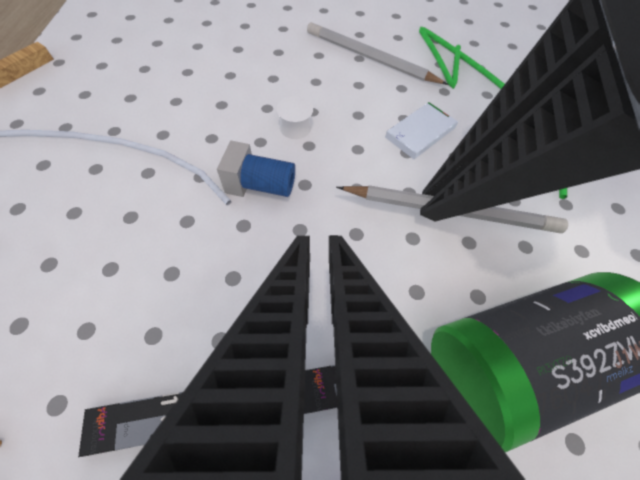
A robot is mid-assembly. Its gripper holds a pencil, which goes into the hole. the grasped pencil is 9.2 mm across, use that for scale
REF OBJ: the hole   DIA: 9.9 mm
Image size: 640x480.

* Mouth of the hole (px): x=291, y=180
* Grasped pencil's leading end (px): x=335, y=187
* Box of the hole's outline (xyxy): [289, 172, 293, 188]
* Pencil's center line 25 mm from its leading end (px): x=375, y=193
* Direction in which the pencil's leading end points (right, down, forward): [-0.98, -0.18, 0.09]
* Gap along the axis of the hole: 28.8 mm
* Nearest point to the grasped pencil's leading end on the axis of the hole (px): x=335, y=189
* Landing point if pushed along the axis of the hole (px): x=291, y=178
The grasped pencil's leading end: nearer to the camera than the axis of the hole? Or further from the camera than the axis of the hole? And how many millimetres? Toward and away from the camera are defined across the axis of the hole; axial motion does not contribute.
Can't tell exactly from this view: somewhere between 7.0 mm nearer and 7.0 mm further. A closer look or another angle would help.
